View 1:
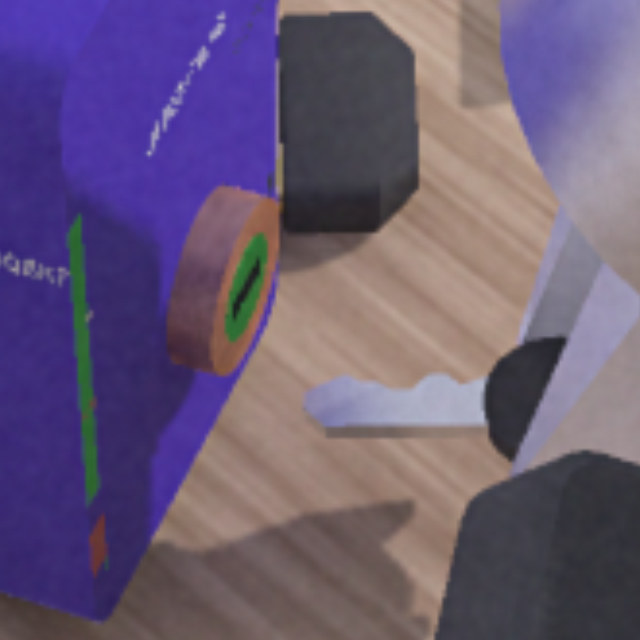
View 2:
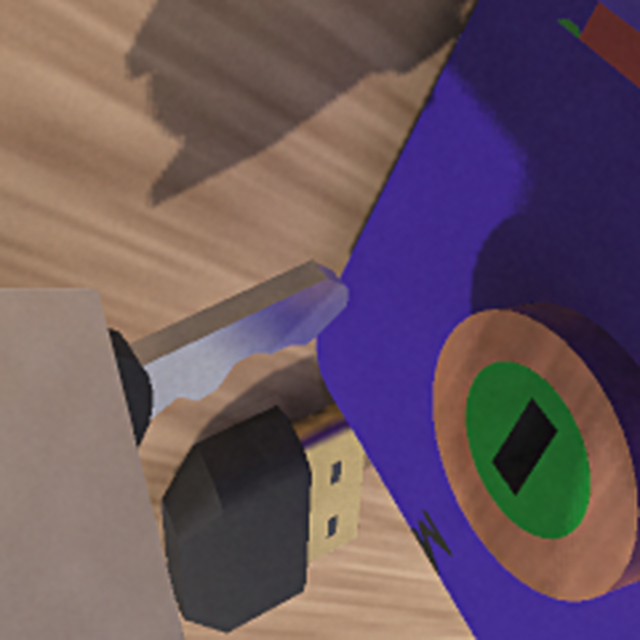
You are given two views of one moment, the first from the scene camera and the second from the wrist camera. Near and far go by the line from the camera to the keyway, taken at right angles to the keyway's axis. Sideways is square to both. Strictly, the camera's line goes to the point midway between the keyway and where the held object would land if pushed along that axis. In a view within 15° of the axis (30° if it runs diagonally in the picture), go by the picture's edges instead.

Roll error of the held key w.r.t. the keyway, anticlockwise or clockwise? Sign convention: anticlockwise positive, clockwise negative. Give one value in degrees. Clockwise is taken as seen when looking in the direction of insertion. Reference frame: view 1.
7

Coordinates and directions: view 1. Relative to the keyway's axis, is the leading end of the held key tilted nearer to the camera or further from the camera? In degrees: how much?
Nearer, 7°

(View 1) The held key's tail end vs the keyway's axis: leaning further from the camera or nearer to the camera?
Further

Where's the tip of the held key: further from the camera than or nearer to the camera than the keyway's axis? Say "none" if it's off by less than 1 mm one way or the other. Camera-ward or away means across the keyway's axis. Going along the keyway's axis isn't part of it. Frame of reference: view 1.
Further

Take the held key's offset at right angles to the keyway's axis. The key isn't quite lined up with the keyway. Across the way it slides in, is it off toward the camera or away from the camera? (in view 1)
away

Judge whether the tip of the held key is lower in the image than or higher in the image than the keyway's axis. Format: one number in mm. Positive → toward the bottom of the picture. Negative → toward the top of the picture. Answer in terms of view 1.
13

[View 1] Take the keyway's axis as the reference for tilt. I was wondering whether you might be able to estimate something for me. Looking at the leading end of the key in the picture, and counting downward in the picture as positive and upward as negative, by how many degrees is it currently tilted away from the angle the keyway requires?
+16°

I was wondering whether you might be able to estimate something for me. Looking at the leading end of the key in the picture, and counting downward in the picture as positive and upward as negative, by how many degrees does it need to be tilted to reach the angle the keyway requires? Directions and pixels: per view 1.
-16°

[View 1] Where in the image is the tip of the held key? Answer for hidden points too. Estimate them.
[305, 406]

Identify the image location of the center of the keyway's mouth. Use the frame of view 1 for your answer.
[246, 287]

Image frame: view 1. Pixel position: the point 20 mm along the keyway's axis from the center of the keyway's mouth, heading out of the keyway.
[392, 329]

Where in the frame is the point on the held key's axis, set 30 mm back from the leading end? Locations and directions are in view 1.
[531, 404]

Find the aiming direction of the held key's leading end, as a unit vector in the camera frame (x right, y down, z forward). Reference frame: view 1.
[-0.98, -0.03, 0.20]

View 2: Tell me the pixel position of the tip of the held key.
[339, 288]

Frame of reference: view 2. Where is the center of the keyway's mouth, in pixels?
[524, 446]

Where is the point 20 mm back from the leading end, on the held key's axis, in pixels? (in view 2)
[177, 366]

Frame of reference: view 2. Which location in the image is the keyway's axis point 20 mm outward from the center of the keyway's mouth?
[360, 489]

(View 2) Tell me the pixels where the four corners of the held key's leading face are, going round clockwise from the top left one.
[332, 270], [348, 288], [346, 306], [330, 287]

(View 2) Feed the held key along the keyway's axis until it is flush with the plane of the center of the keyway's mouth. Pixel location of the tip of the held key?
[395, 280]

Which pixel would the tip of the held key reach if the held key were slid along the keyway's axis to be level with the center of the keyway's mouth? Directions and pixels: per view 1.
[249, 390]

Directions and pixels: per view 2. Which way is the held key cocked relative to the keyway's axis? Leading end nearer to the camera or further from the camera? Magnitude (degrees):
Nearer, 11°
